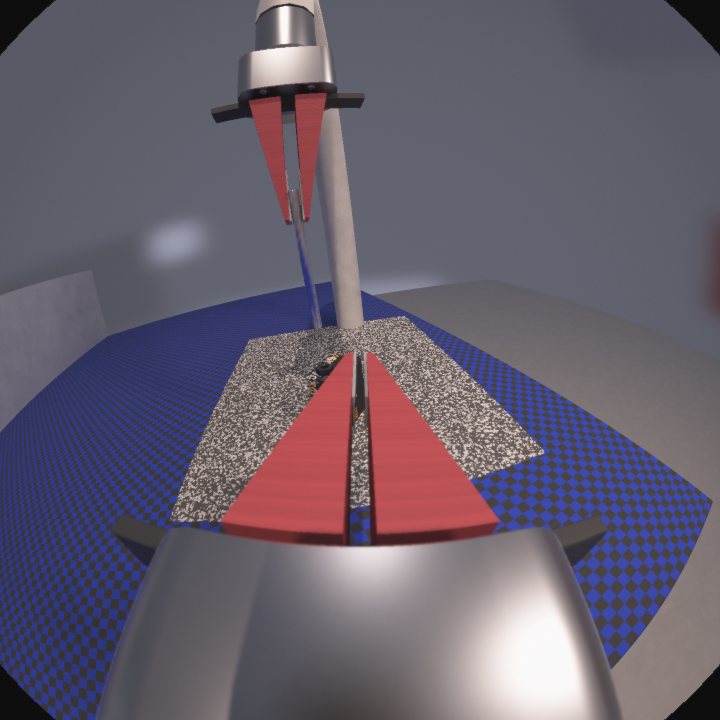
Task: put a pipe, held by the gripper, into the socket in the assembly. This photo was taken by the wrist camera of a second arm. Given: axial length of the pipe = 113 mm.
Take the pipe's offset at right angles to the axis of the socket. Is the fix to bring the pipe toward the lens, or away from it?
Away from the lens, 4 mm.
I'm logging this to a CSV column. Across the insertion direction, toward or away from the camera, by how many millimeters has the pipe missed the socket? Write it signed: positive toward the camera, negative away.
4
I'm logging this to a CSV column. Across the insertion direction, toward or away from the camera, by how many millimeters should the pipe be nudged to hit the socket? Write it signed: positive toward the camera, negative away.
-4
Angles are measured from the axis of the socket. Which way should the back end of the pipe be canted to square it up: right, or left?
It should be canted right.
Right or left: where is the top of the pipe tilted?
left
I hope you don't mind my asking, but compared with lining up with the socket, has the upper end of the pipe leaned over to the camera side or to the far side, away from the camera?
Camera side
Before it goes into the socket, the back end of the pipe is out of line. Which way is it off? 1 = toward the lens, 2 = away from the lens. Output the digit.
1
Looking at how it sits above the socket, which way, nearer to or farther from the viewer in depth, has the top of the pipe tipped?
Toward the viewer
